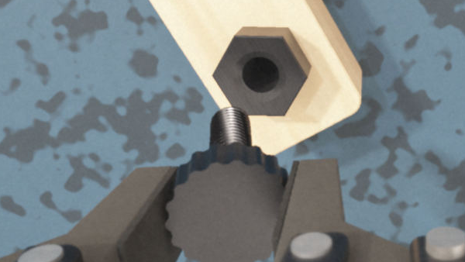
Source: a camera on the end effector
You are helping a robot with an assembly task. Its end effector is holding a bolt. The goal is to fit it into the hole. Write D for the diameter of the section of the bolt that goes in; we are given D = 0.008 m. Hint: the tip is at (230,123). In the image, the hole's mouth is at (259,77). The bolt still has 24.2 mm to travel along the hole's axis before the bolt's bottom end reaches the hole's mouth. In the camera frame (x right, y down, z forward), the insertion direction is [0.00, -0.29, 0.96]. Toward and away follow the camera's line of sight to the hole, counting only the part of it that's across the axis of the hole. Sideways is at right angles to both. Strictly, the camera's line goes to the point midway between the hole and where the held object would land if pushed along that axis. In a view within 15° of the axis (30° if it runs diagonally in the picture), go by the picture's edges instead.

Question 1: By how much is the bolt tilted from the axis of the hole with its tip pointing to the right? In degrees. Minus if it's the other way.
-13

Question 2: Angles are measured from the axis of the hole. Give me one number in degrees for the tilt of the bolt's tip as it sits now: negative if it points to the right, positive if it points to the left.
+13°

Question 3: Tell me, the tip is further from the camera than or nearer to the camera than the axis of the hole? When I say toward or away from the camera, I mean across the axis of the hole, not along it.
further
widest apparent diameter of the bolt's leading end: 40 px
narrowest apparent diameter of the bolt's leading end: 35 px
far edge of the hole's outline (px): (250,92)
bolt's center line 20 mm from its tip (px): (231,173)
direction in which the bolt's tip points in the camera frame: [-0.21, -0.37, 0.91]
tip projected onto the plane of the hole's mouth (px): (252,88)
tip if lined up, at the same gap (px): (238,110)
